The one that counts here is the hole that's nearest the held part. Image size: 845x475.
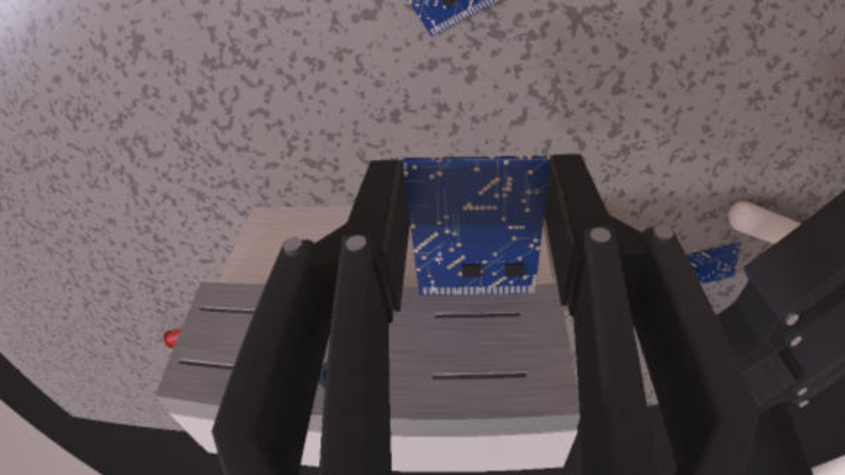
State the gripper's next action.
Move the held part 1 mm right and 1 mm toward the camera. Then guide it straight in.
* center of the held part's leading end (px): (477, 292)
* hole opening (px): (479, 375)
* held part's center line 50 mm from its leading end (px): (476, 176)
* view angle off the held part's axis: 40.2°
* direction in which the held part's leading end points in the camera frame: [-0.02, 0.77, 0.63]
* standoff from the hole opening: 55 mm
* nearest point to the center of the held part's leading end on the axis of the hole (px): (479, 294)
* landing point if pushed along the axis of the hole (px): (478, 374)
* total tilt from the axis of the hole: 0.0°
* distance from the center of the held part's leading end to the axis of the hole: 1 mm
